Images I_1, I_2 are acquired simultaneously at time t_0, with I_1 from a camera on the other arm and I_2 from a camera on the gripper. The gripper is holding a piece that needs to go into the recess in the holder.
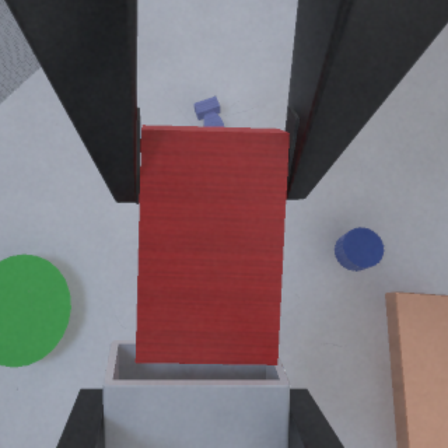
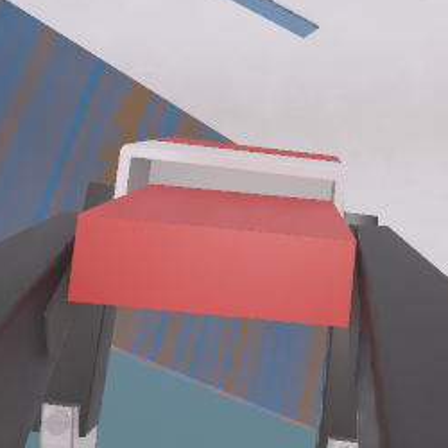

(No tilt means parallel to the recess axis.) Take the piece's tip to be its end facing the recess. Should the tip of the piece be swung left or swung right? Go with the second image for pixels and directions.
It should be swung right.
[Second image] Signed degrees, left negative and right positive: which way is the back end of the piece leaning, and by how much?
+1.8°
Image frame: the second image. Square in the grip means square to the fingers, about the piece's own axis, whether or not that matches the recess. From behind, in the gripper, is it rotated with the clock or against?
with
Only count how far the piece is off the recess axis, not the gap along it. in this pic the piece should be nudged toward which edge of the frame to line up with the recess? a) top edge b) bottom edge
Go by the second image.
a
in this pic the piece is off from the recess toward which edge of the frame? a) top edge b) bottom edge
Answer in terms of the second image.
b
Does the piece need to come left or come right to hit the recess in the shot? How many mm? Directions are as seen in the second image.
Left, 2.4 mm
